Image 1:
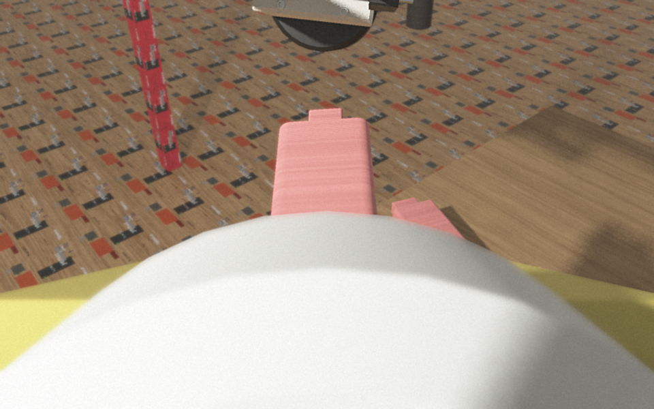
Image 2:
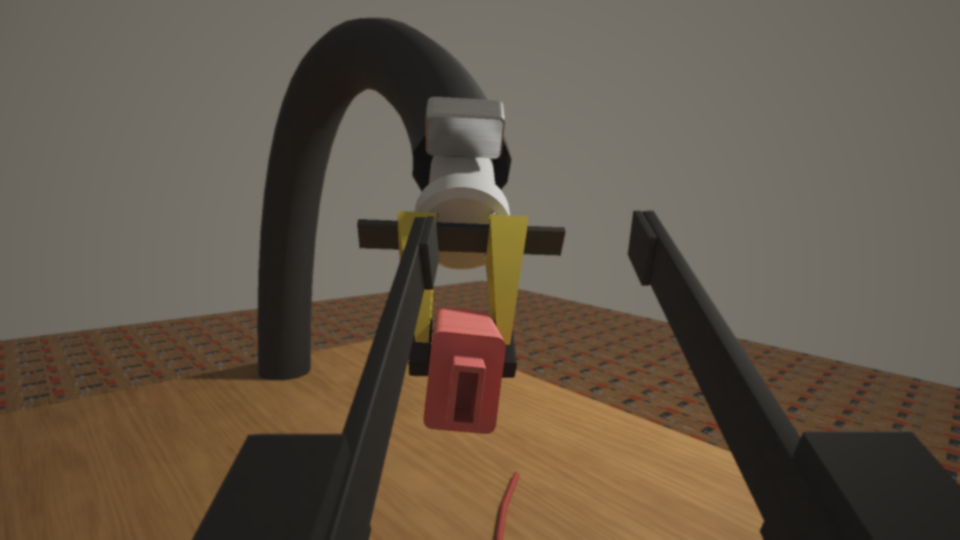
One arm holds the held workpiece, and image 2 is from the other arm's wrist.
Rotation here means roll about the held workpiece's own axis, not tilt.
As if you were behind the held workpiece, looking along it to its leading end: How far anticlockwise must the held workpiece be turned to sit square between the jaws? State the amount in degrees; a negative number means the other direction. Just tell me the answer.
-5
